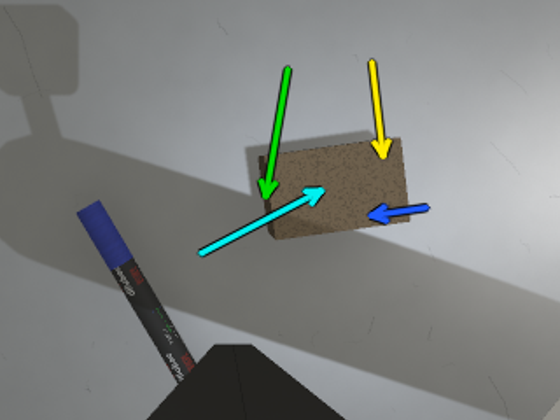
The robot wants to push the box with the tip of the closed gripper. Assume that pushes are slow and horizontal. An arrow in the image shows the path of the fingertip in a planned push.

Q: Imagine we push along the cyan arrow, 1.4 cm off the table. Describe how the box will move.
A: It slides along with almost no turn.
